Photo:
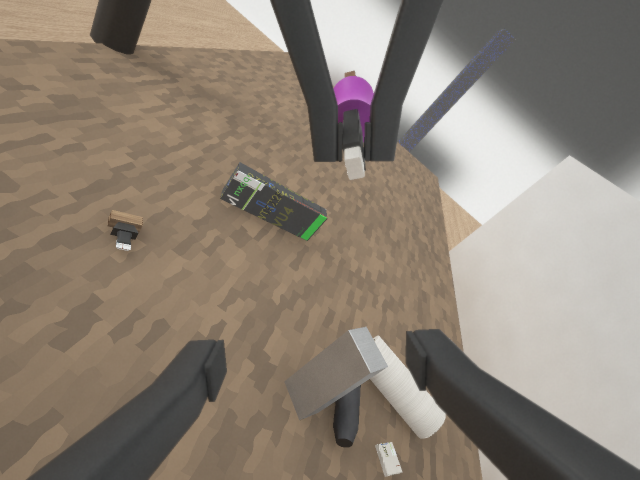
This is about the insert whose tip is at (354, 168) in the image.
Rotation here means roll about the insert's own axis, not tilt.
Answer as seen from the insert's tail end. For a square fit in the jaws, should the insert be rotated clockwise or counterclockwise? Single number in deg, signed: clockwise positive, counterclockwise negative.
-12.6
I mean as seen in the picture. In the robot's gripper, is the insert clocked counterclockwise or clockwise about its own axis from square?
Counterclockwise
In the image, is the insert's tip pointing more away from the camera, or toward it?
Toward
